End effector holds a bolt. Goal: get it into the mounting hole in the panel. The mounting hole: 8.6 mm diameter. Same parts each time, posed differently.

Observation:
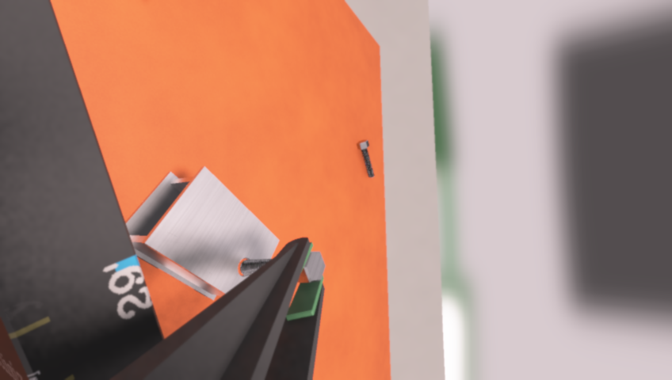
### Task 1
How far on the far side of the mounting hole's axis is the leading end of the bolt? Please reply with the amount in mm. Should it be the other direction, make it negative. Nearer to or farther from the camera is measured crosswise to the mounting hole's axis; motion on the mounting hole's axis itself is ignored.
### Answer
0.1
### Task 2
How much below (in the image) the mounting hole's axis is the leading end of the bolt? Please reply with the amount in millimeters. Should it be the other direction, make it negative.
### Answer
0.0

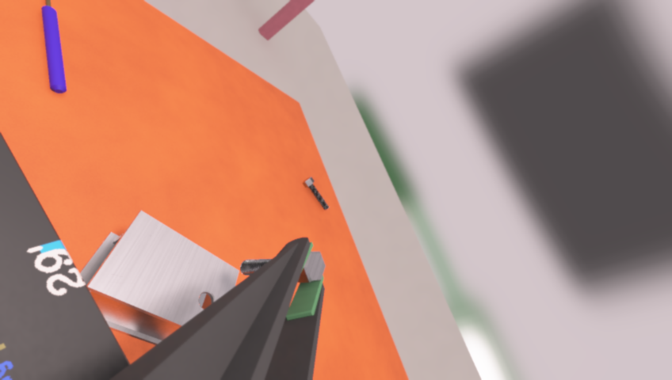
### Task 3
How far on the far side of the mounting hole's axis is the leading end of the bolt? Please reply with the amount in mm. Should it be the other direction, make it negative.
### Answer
9.5
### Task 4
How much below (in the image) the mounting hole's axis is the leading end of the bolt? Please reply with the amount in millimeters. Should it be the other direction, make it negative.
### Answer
-6.8

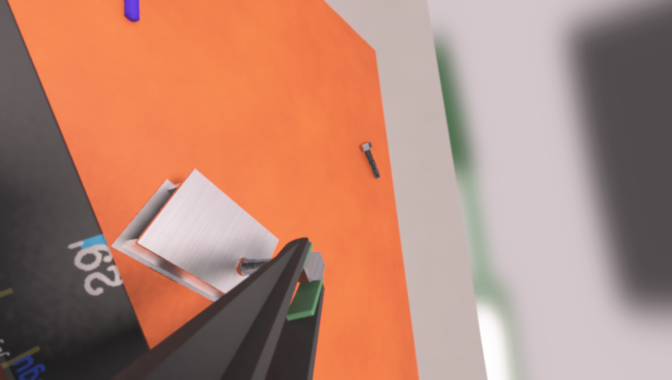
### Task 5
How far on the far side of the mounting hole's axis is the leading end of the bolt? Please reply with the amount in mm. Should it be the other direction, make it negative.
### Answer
-0.1
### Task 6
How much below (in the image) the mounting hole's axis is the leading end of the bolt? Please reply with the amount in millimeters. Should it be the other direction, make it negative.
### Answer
0.2

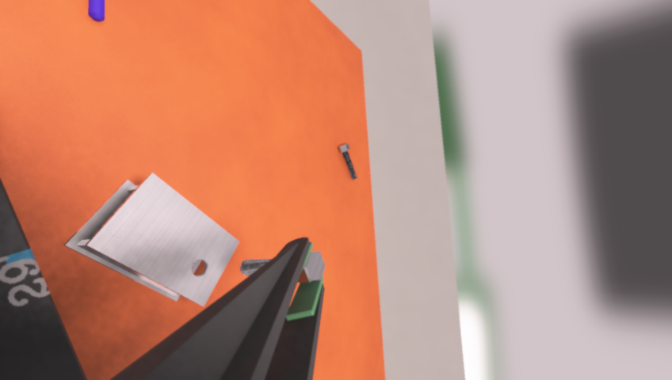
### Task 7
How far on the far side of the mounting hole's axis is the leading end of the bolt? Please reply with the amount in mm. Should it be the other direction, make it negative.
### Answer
8.6
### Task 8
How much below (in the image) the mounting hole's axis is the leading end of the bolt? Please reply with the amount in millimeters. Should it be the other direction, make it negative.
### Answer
-1.7

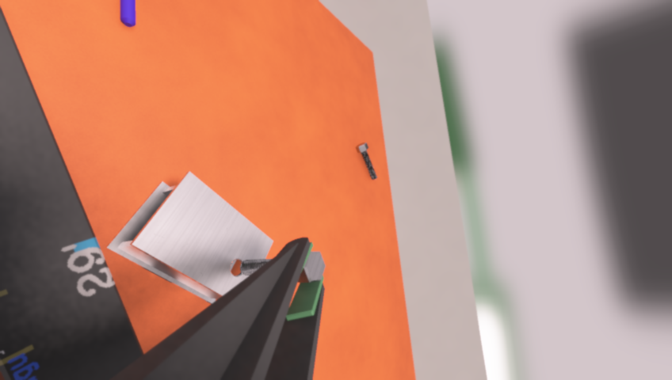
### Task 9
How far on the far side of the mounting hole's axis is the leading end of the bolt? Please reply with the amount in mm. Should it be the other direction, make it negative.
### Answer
0.0
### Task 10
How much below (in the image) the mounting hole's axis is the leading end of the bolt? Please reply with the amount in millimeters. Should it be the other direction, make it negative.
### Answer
0.0

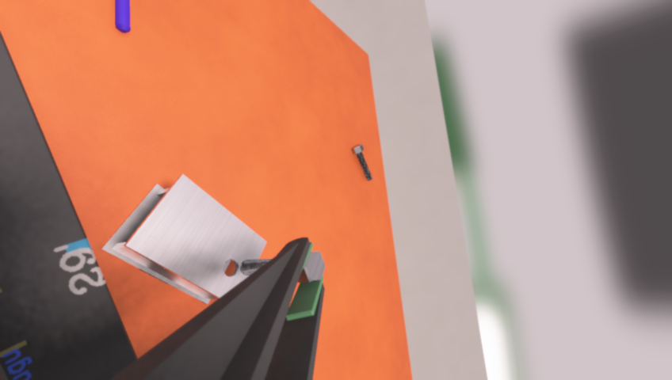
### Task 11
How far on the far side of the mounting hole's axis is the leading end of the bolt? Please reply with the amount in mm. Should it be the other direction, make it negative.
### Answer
0.1
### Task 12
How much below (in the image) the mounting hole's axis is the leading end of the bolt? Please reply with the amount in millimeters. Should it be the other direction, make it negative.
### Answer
-0.1

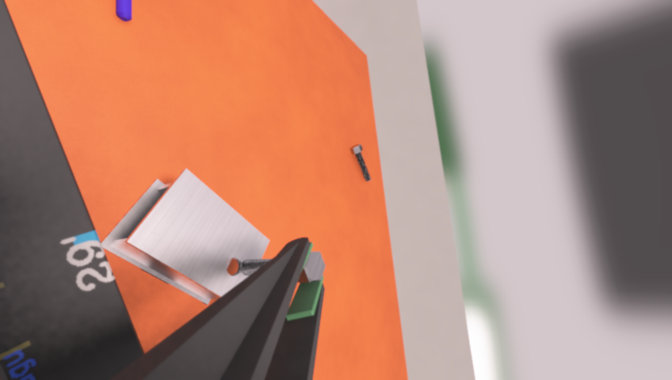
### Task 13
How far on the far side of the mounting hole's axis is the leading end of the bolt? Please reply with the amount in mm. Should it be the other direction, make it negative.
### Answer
2.4
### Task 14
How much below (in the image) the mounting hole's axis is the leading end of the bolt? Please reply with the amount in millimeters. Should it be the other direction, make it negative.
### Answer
0.5

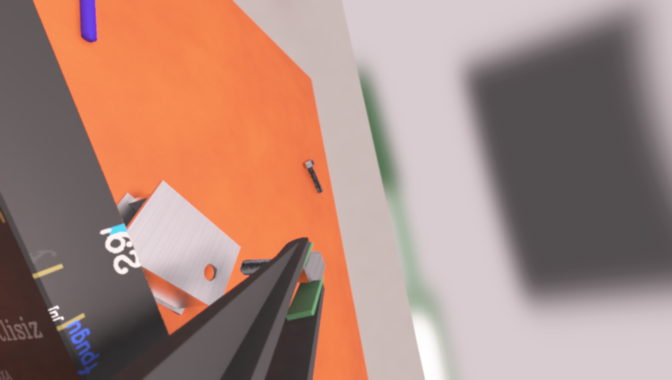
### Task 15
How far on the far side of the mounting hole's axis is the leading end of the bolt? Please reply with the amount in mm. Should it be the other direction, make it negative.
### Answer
-1.1
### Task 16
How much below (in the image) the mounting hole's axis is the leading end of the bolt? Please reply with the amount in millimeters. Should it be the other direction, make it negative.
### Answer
0.7
